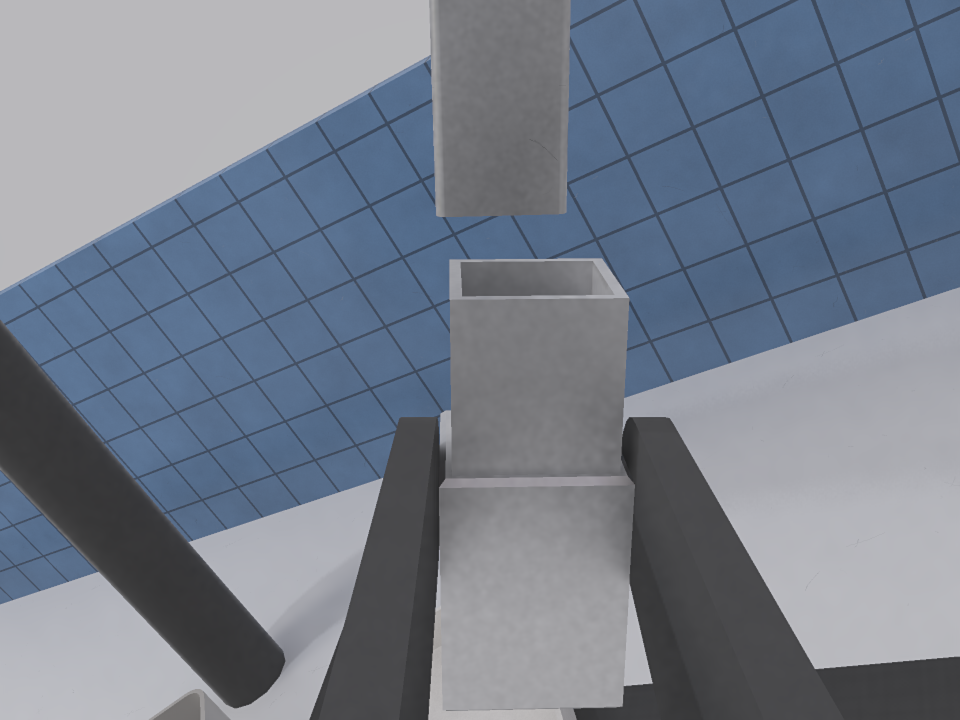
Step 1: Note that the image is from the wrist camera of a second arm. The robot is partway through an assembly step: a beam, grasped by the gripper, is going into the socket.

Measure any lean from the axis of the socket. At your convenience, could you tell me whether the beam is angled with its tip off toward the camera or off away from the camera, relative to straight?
Away

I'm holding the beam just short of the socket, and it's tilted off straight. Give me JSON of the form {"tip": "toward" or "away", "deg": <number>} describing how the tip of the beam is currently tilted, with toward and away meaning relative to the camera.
{"tip": "away", "deg": 3}

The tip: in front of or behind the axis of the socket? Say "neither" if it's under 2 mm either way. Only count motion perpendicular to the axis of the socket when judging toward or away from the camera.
behind

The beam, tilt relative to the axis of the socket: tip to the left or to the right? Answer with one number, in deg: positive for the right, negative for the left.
+1

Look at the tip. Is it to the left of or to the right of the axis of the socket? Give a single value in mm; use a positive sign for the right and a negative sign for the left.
-4

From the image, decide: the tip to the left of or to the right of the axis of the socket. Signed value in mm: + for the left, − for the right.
+4

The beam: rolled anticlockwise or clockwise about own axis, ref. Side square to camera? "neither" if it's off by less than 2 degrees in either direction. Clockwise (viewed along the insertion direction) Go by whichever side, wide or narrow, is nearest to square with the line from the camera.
anticlockwise
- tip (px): x=497, y=201
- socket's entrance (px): x=532, y=277
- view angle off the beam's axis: 77 degrees
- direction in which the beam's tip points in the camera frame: [0.01, 0.93, 0.38]
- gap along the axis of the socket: 8 mm
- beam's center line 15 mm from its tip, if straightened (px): x=498, y=71
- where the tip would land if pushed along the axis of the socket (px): x=497, y=266
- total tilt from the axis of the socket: 4 degrees
